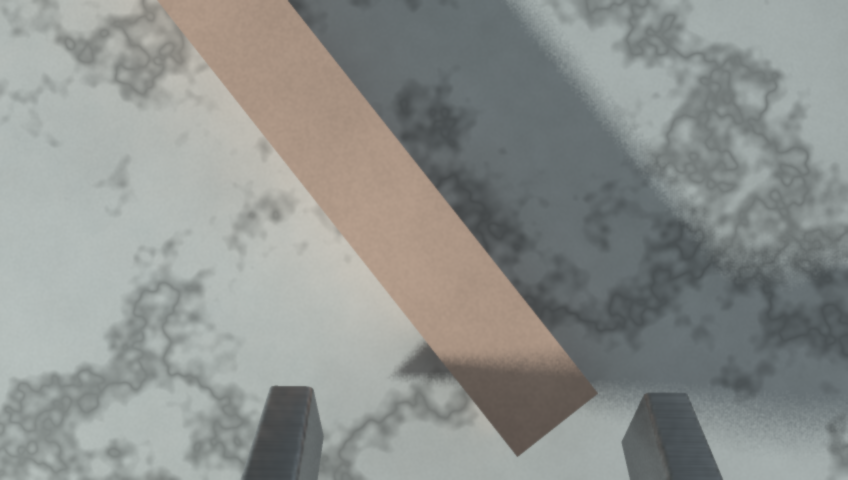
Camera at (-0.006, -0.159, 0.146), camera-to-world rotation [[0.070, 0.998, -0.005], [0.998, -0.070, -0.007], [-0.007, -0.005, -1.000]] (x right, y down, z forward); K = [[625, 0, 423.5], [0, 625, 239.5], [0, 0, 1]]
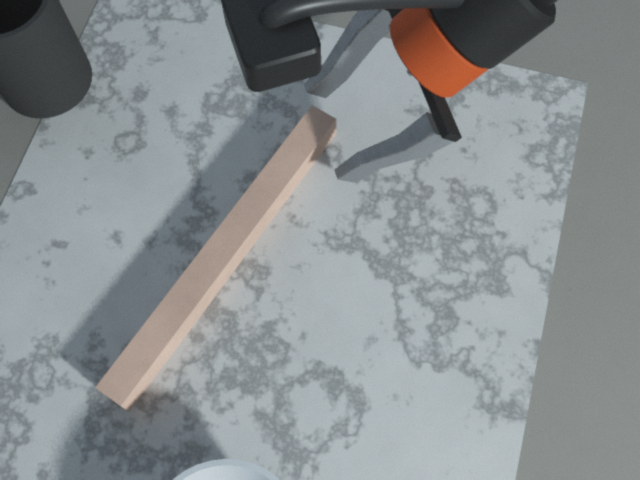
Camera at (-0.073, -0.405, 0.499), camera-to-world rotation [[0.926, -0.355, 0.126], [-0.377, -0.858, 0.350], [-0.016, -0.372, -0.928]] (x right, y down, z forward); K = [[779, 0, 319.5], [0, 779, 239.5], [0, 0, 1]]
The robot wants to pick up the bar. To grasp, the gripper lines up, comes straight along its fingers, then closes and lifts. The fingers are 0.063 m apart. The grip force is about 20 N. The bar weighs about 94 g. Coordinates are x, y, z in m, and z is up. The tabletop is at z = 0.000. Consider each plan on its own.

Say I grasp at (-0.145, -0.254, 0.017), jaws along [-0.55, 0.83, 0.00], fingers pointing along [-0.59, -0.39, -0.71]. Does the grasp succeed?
Yes

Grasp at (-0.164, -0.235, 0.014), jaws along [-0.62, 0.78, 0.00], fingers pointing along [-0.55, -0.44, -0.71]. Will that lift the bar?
No

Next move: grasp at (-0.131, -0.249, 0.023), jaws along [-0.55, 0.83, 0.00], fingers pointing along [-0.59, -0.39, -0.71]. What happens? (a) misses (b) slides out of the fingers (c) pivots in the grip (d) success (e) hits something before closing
d

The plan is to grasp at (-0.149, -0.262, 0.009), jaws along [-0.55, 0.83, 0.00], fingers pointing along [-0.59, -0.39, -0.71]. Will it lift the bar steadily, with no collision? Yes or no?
Yes

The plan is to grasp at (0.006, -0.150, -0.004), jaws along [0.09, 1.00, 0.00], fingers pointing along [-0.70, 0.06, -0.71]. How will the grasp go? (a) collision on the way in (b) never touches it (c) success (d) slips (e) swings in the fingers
a

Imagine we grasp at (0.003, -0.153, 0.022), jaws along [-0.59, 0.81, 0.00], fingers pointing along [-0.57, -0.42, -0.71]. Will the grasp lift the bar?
Yes

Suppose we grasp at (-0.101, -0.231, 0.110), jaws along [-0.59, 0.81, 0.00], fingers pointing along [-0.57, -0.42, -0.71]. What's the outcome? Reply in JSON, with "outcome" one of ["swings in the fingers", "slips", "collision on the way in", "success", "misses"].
{"outcome": "misses"}

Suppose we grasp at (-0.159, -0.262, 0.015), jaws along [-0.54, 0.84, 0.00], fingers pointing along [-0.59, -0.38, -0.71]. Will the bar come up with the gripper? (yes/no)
yes

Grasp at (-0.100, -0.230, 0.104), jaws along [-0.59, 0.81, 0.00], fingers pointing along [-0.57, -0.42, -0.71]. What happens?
The fingers miss it, and close on air.
